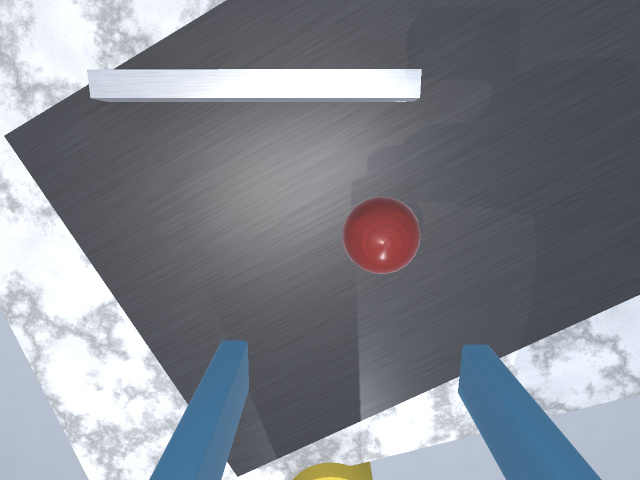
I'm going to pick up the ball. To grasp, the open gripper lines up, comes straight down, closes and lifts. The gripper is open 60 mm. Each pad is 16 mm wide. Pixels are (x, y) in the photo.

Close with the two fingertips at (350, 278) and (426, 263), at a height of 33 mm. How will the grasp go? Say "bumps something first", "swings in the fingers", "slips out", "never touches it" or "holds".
slips out
